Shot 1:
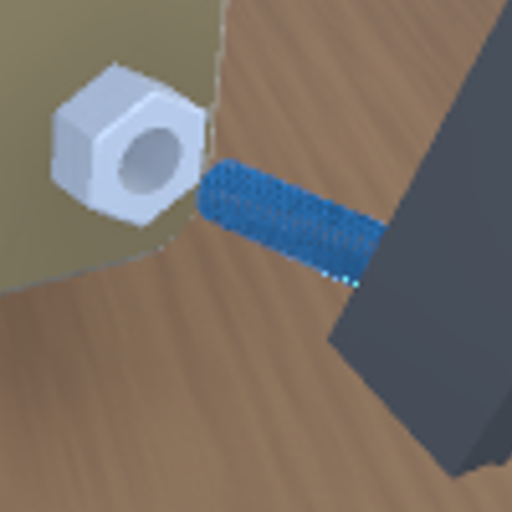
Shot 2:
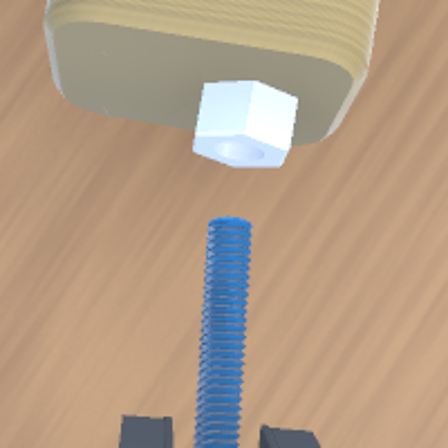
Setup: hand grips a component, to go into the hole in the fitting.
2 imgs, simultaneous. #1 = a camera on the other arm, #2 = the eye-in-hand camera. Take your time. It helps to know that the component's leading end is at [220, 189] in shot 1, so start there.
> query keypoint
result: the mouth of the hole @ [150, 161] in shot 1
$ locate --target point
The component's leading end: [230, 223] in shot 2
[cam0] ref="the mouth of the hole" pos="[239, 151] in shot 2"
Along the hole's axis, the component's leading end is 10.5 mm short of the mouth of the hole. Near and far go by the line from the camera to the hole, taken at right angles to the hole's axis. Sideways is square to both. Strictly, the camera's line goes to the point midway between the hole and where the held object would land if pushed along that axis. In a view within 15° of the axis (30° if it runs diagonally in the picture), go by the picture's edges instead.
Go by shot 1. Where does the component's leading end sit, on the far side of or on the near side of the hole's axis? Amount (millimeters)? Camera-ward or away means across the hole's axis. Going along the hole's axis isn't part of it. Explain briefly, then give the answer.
Shot 1: leading end at [220, 189], hole at [150, 161]
Shot 2: leading end at [230, 223], hole at [239, 151]
Let g be the gap along the axis, d the offset away from shot 1's camera, and s the offset downward in shot 1
s ≈ -1.5 mm
In shot 1 it looks 6.6 mm out along the axis: 0.68 g + 0.74 d = 6.6
In shot 2 it looks 9.4 mm out along the axis: 0.94 g + 0.22 d + 0.24 s = 9.4
Solving: g = 10.6 mm, d = -0.8 mm
Answer: near side, 0.8 mm
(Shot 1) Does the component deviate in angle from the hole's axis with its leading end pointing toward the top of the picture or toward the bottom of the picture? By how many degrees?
down, 7°
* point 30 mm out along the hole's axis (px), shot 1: [351, 302]
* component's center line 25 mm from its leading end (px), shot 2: [218, 411]
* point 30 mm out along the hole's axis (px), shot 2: [200, 369]
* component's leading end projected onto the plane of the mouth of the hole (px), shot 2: [243, 148]
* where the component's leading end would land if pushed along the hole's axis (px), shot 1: [155, 145]
